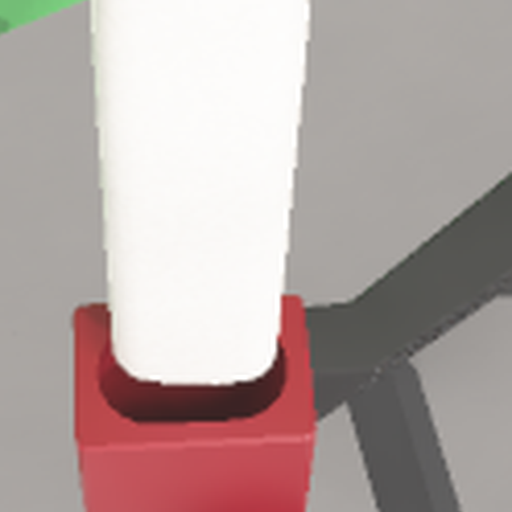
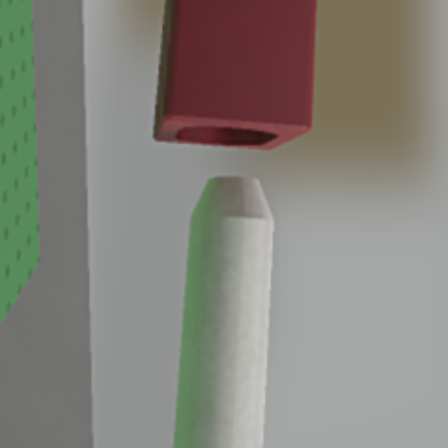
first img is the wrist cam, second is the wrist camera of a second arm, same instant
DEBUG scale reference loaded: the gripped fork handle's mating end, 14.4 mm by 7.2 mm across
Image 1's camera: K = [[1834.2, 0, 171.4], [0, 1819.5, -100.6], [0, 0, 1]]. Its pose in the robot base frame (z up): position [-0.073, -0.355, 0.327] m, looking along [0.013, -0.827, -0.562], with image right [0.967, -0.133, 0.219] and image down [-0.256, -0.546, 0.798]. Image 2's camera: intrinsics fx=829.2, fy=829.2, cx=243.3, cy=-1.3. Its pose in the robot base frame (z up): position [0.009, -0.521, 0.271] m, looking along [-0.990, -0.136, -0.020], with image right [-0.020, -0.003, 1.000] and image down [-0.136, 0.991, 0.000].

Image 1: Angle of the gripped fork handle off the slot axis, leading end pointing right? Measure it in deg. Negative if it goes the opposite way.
0
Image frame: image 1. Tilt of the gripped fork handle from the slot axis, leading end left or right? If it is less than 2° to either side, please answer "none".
none
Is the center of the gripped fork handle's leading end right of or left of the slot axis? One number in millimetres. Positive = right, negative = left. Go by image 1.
0.2
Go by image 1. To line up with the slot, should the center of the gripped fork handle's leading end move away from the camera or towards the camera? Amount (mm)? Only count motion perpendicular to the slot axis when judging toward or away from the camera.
Away, 1.2 mm
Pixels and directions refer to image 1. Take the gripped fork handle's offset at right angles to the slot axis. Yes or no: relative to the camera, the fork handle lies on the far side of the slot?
No
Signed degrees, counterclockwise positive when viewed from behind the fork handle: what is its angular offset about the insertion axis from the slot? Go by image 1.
-4
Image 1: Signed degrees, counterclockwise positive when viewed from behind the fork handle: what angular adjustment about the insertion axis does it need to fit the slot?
+4
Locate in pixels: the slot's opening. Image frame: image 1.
x=192, y=369
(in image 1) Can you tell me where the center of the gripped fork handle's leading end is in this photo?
x=194, y=361
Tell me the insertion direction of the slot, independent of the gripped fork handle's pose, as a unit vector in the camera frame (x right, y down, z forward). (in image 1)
[0.01, 0.62, 0.78]
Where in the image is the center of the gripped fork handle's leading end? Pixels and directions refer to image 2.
x=232, y=179
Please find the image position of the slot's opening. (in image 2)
x=224, y=136
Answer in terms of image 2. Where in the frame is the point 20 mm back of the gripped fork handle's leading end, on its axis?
x=219, y=386
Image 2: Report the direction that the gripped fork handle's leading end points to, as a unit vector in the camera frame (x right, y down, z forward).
[0.06, -0.96, 0.28]
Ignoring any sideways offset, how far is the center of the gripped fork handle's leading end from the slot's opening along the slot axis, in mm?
4.4 mm
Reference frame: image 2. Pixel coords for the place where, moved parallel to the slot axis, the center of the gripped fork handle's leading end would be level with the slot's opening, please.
x=235, y=137
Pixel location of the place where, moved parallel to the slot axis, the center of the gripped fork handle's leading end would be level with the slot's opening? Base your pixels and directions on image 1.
x=194, y=381
